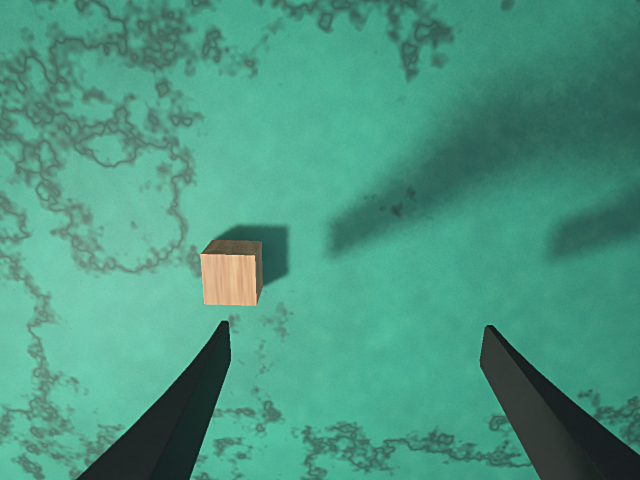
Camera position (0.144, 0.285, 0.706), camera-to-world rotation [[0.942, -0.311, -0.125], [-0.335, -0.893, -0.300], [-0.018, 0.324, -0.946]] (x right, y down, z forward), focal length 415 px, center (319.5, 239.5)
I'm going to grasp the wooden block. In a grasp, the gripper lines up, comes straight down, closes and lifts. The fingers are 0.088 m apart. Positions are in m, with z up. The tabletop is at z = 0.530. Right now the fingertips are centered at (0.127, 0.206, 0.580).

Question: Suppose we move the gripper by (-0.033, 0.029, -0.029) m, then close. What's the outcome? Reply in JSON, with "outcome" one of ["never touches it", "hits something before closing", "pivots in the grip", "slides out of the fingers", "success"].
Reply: {"outcome": "never touches it"}

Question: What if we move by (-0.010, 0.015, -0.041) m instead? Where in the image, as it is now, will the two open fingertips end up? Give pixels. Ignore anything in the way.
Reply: (216, 266) and (419, 269)
